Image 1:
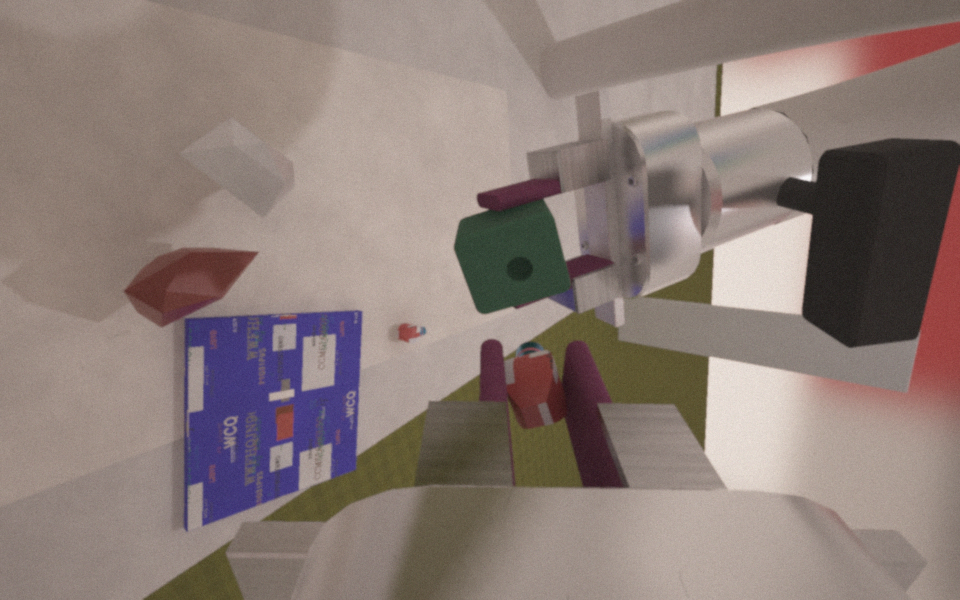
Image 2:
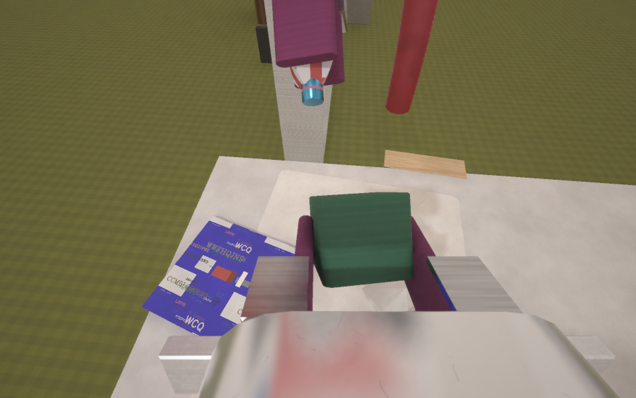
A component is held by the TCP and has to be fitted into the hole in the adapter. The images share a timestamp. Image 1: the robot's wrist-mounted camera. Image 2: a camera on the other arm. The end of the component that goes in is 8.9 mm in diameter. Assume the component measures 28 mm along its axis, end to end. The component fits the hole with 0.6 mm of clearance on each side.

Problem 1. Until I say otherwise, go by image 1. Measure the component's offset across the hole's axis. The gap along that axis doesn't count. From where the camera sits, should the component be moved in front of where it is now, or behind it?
in front
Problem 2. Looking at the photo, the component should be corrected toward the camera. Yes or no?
Yes
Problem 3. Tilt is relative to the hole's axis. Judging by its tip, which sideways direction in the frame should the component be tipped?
Left
